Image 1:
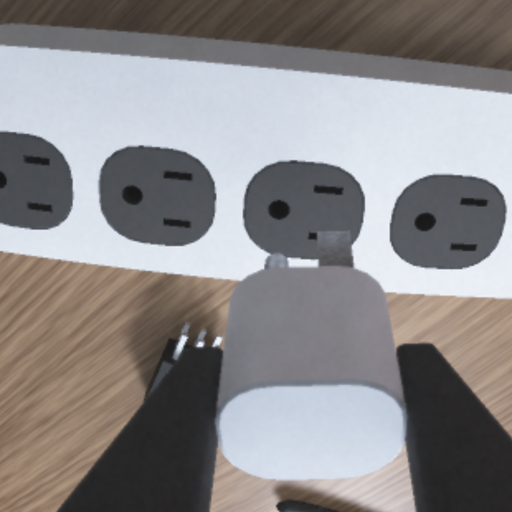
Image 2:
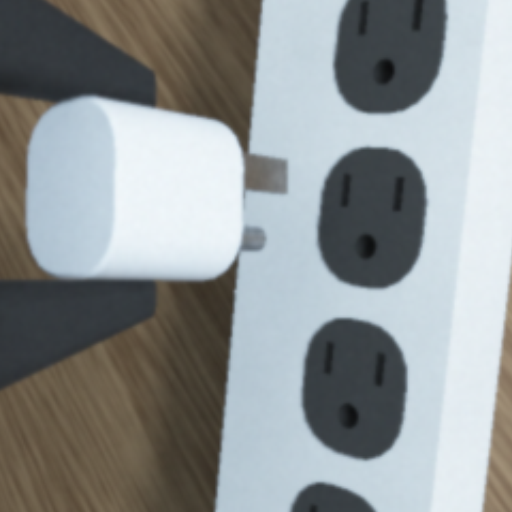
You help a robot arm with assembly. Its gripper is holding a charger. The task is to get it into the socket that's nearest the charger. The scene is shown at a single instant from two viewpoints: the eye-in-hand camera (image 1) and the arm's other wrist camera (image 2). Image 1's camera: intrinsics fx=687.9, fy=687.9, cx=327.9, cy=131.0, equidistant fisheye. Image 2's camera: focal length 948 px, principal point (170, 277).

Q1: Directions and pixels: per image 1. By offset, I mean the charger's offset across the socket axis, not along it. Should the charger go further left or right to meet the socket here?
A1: left
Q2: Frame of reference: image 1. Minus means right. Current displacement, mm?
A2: -0.7 mm
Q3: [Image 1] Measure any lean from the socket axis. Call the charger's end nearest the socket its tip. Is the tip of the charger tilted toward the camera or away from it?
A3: toward
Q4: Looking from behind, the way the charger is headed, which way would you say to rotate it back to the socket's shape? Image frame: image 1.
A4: Clockwise.
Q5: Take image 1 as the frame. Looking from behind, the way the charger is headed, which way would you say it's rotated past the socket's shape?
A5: Counterclockwise.
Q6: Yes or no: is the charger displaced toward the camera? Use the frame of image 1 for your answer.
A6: Yes
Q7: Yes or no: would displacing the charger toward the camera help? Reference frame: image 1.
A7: No
